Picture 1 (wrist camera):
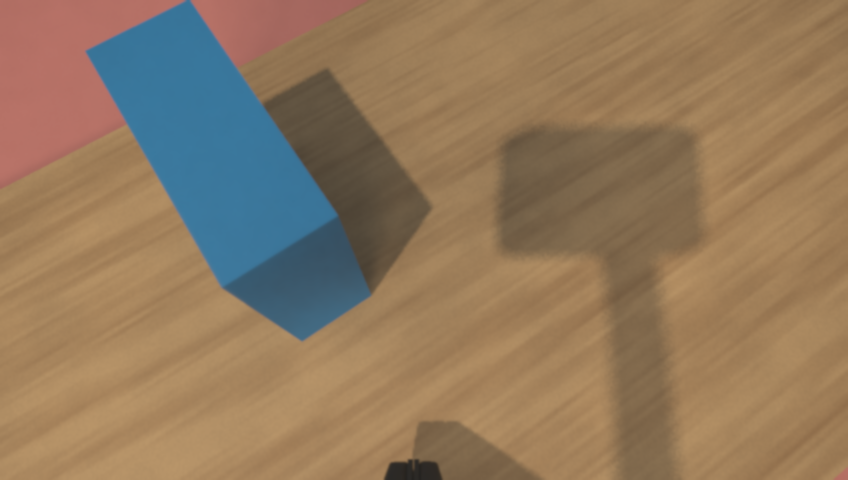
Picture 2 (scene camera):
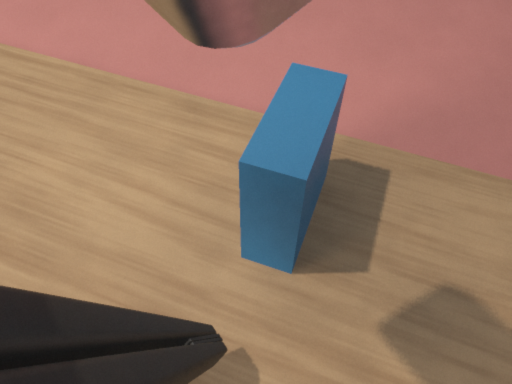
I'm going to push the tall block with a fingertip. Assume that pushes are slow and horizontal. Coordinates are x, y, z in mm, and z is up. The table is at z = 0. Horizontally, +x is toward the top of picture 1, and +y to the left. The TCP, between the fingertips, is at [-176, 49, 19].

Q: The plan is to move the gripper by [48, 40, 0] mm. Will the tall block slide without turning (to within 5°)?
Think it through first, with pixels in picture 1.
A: The push goes from [413, 472] to [269, 281].
In picture 1, it goes mostly up.
The center of mass is at [253, 195]. Projected to the push's height, it's at [268, 215].
The push's line passes left of the center of mass.
Pushing up, left of the center of mass, turns it clockwise.
Answer: No
